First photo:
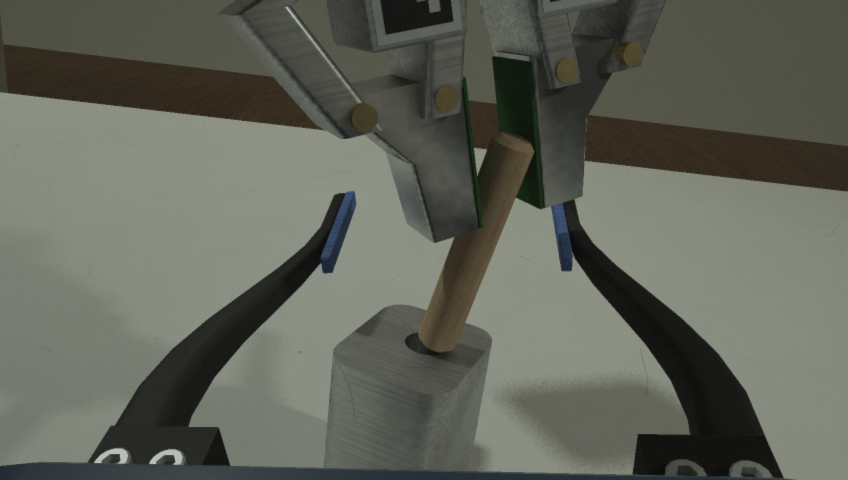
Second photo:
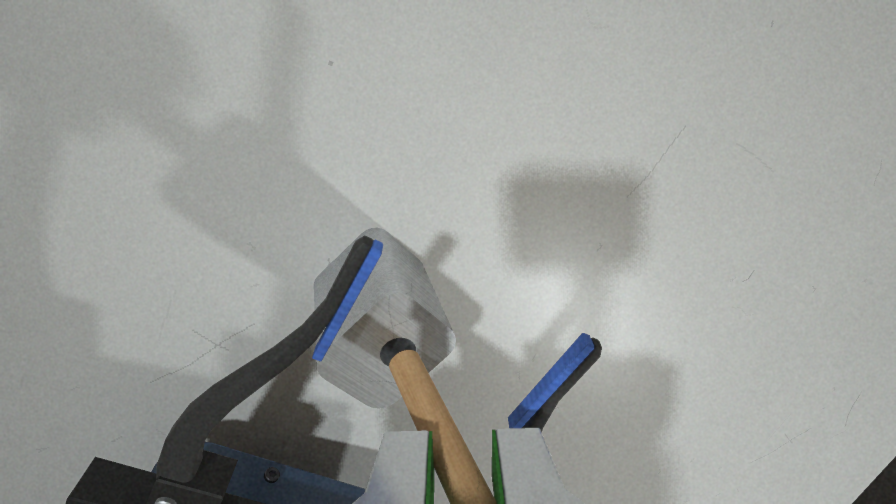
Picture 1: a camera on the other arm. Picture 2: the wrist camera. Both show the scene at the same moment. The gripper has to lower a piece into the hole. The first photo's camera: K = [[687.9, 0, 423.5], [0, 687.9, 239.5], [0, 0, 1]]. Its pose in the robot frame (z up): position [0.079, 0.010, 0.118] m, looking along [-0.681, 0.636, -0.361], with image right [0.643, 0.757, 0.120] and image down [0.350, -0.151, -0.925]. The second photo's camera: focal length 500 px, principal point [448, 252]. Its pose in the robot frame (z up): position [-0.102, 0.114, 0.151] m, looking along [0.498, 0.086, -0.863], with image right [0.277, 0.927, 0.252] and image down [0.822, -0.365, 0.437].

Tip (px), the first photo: [435, 343]
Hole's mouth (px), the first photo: [427, 343]
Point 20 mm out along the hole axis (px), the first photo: [438, 260]
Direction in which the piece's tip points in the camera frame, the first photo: [-0.31, 0.87, 0.39]
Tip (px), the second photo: [402, 358]
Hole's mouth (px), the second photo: [398, 352]
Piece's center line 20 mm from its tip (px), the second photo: [430, 415]
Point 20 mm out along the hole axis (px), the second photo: [412, 404]
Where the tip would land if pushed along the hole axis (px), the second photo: [402, 357]
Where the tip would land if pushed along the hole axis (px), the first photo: [434, 346]
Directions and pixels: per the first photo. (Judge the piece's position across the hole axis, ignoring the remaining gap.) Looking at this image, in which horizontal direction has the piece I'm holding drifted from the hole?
To the right.
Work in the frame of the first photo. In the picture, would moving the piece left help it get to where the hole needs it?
Yes
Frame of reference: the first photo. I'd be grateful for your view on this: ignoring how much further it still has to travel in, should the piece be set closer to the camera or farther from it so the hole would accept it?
farther
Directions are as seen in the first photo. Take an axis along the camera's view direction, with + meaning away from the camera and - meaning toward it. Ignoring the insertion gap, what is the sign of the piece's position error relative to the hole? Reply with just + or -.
-
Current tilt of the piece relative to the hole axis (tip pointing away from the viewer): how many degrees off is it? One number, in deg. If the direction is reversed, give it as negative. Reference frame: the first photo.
2
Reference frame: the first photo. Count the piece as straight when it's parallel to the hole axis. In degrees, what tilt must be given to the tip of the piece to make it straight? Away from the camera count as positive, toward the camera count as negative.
-2°
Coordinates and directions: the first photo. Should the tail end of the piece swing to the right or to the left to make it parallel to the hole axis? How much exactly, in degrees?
11° left
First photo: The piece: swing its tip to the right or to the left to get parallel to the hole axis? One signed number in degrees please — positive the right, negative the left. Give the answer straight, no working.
11
